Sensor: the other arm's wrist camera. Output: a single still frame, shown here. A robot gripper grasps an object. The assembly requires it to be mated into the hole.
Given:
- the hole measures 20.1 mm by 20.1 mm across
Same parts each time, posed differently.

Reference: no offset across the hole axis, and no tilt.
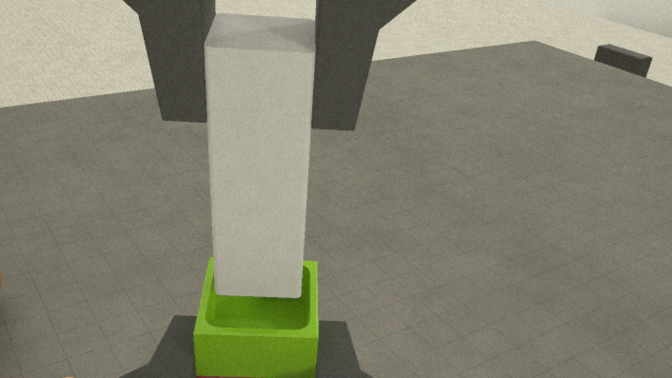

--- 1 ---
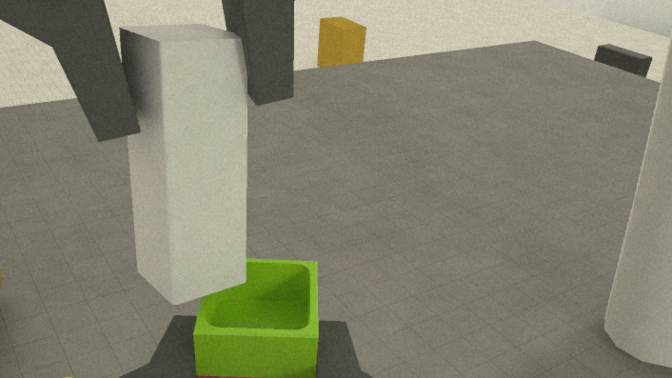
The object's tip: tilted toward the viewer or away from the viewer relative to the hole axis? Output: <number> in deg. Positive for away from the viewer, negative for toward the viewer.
-10
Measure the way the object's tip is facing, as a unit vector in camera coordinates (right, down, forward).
[-0.07, 0.90, 0.44]

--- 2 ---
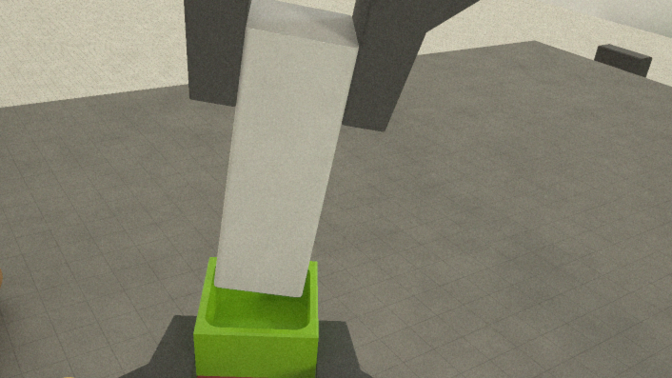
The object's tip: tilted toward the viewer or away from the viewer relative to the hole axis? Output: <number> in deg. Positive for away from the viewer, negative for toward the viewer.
0
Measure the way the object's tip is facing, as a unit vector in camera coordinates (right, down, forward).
[-0.20, 0.80, 0.56]
